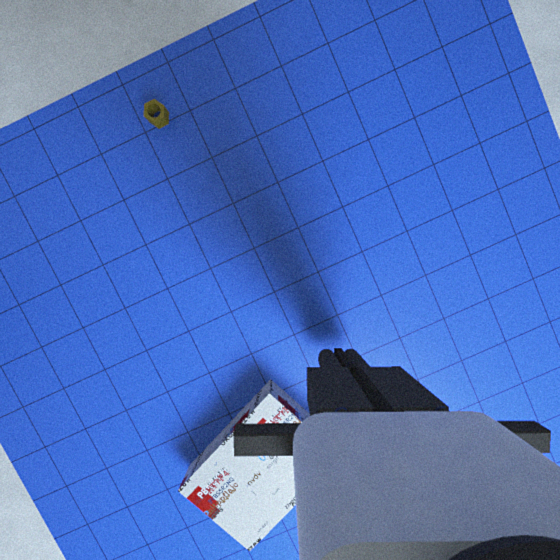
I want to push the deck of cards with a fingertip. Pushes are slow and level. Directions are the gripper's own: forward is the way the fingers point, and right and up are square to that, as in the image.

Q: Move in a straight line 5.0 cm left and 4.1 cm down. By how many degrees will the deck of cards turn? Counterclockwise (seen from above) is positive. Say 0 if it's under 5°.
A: 19

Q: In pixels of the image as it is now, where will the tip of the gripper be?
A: [263, 417]

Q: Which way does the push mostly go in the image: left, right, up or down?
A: left

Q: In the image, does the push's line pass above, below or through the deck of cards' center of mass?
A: Above it
